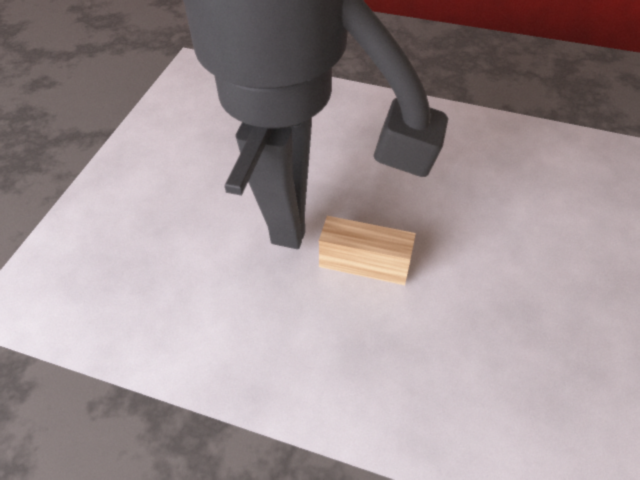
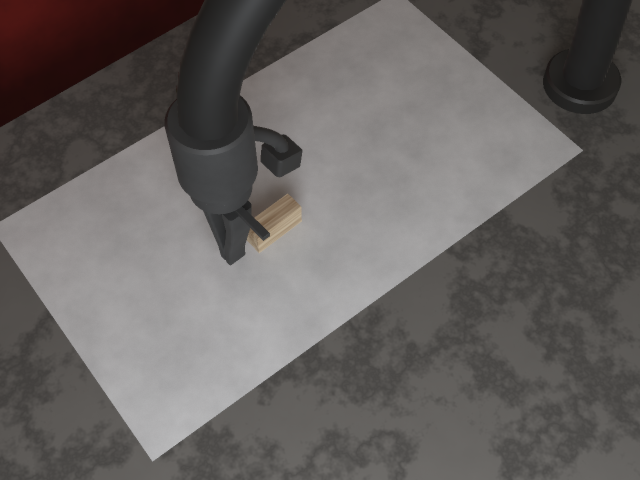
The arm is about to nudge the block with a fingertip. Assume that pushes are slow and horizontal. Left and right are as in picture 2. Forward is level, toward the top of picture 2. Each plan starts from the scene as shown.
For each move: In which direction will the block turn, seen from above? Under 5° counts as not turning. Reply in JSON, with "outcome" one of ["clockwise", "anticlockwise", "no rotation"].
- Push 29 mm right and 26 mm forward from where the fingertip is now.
{"outcome": "no rotation"}
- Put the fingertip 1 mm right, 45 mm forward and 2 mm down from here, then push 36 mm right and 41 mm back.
{"outcome": "anticlockwise"}
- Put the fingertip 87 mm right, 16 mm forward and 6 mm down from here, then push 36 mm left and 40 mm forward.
{"outcome": "anticlockwise"}
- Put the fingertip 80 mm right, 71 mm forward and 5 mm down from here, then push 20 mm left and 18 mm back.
{"outcome": "no rotation"}
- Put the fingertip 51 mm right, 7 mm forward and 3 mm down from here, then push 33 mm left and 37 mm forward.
{"outcome": "clockwise"}
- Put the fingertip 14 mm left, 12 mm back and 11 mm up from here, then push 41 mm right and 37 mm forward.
{"outcome": "no rotation"}
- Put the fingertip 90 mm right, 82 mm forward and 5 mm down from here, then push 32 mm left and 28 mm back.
{"outcome": "no rotation"}
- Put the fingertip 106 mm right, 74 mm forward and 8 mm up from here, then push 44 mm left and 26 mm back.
{"outcome": "no rotation"}
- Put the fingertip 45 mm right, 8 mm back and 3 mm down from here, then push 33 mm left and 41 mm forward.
{"outcome": "clockwise"}
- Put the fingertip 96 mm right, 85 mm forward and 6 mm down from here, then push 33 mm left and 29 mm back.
{"outcome": "no rotation"}
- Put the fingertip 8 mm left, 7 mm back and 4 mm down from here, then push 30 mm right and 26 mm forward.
{"outcome": "no rotation"}
